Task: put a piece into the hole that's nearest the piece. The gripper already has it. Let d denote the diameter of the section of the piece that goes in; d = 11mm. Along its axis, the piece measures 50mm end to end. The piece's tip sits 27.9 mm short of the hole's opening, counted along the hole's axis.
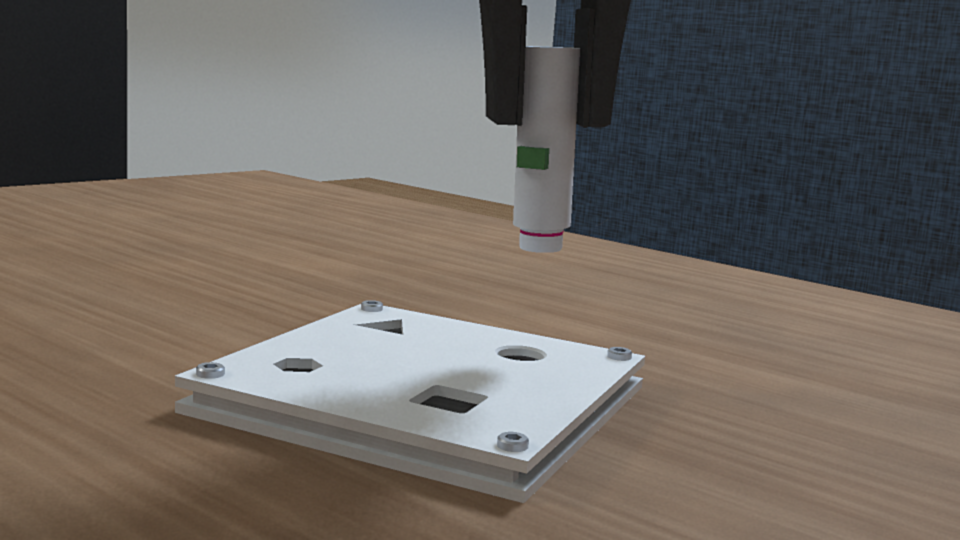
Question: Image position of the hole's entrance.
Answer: (520, 353)
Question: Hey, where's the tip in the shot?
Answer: (540, 248)
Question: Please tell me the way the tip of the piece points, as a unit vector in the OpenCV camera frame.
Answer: [-0.03, 0.97, 0.22]
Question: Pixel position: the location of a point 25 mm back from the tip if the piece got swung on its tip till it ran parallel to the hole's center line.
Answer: (549, 150)
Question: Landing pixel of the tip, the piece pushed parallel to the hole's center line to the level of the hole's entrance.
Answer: (531, 353)
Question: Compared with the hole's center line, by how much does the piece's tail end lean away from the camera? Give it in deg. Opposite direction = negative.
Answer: 0
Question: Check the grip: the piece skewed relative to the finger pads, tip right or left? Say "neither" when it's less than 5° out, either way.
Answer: neither
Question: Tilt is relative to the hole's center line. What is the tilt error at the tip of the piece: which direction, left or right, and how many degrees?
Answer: Right, 2°
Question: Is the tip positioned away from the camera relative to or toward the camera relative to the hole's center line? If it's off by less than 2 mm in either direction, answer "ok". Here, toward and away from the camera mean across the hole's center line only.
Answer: ok
